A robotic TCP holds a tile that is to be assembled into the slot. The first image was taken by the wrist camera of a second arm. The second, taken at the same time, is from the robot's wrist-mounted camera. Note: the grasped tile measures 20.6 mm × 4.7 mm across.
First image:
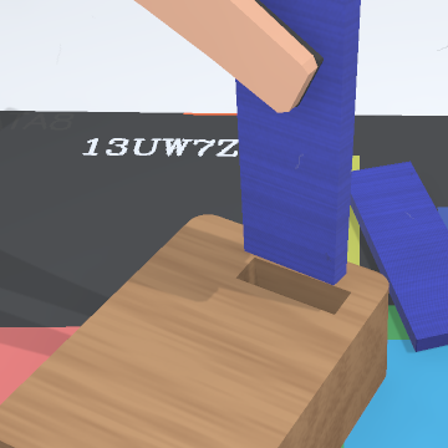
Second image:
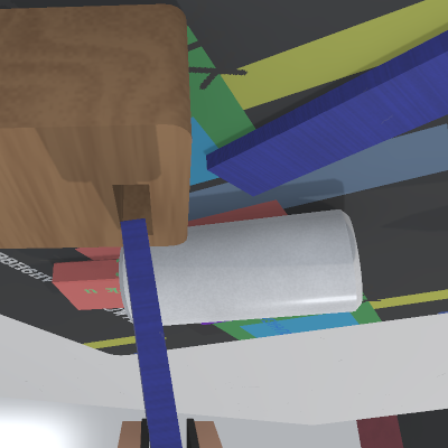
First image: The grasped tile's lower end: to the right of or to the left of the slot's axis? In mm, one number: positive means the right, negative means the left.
0.8
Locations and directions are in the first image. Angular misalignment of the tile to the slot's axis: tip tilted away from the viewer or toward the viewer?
toward
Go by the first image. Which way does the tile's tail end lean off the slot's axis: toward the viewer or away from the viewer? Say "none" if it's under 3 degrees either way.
away
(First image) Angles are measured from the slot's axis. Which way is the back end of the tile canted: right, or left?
It's canted right.
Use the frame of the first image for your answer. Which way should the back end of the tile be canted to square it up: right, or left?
It should be canted left.
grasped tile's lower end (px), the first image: x=294, y=263
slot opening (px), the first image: x=293, y=285
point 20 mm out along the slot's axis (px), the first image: x=285, y=206
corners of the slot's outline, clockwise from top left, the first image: x=254, y=257, x=351, y=292, x=334, y=314, x=235, y=278
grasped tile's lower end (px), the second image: x=134, y=242
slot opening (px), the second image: x=134, y=212
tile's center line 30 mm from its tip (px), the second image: x=156, y=393
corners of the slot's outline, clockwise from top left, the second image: x=112, y=184, x=149, y=184, x=153, y=235, x=122, y=235
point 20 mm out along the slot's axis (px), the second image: x=132, y=304
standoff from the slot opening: 6.4 mm
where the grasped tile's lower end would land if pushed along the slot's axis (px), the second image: x=134, y=214
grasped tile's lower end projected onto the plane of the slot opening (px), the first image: x=297, y=286
